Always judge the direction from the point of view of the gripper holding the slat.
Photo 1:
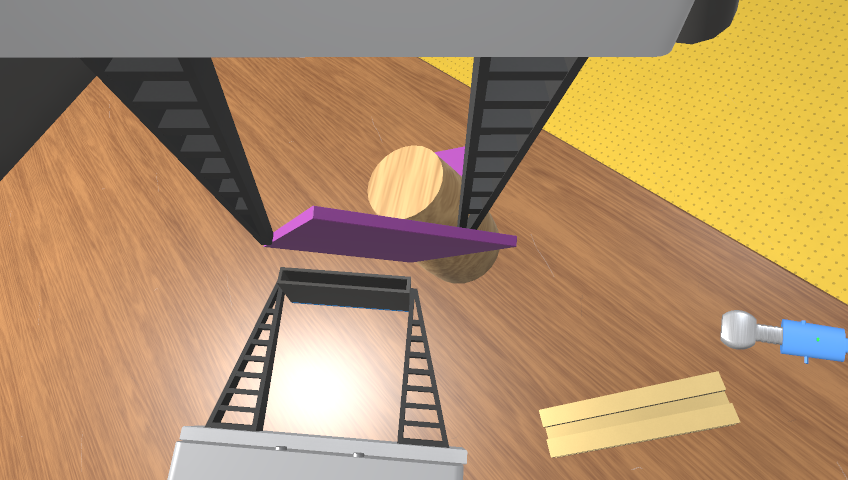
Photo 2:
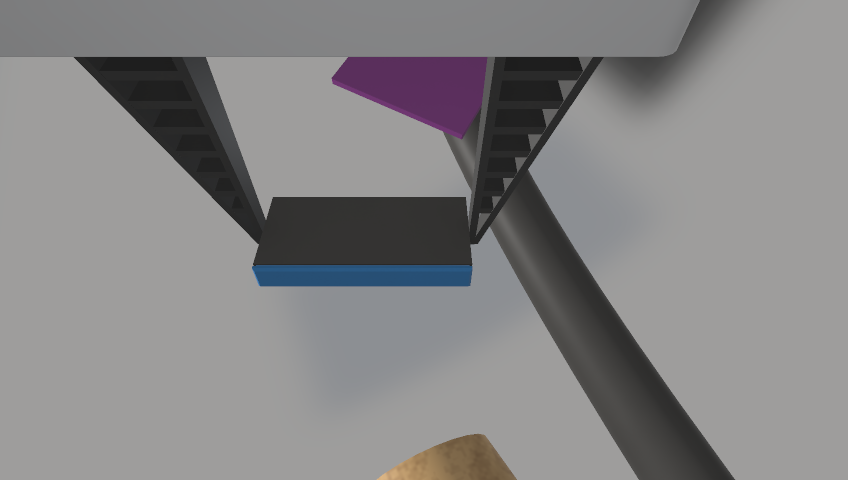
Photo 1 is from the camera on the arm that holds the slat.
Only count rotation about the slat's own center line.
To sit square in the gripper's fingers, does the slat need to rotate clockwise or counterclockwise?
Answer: counterclockwise
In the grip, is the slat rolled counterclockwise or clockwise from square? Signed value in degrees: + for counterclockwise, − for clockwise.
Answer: -4
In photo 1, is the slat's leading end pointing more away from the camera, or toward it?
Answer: away
